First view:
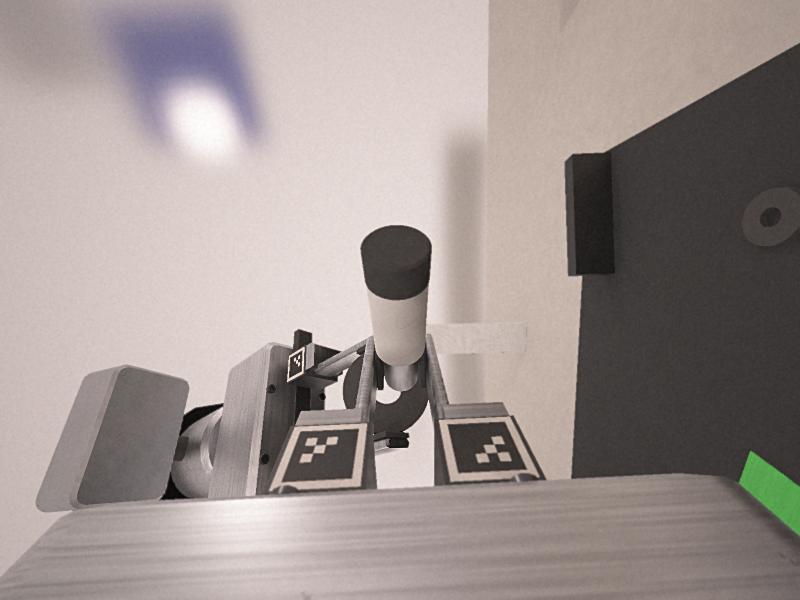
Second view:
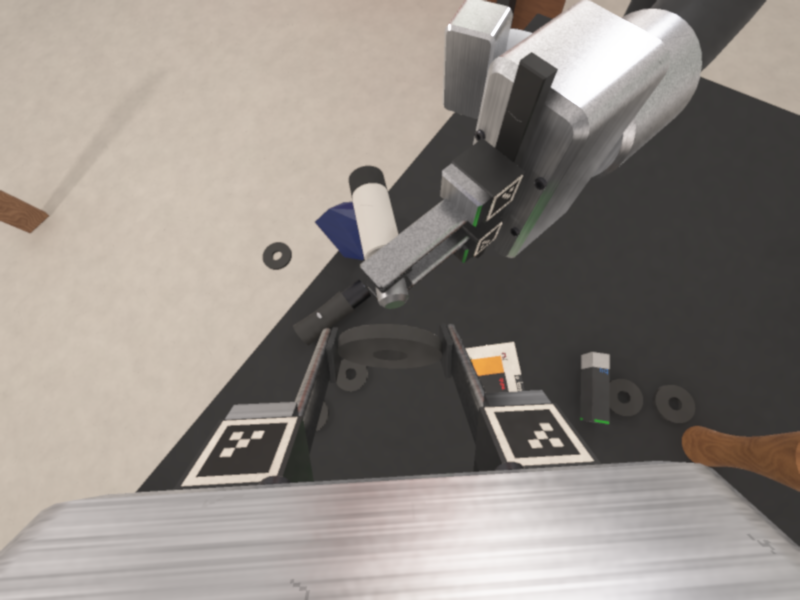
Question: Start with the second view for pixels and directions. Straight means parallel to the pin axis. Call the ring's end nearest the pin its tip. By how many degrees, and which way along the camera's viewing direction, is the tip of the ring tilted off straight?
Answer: 6° away from the camera
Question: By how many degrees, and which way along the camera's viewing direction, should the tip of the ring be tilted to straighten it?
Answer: 6° toward the camera
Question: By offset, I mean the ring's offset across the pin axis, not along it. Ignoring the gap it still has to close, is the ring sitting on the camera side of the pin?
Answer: Yes
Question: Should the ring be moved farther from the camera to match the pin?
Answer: Yes
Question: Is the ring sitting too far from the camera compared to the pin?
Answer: No
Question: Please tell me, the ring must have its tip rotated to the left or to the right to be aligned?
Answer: To the left.
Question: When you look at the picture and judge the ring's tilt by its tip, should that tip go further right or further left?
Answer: The tip should go further left.
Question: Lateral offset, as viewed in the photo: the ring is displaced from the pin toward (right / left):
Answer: Left
